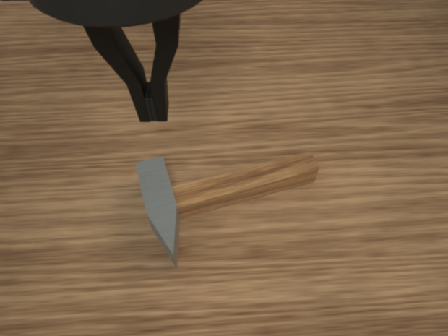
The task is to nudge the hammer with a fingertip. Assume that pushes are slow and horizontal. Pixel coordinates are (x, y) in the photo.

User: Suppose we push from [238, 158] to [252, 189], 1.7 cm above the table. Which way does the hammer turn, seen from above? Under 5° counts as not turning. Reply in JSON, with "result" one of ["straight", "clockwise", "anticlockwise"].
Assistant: {"result": "clockwise"}
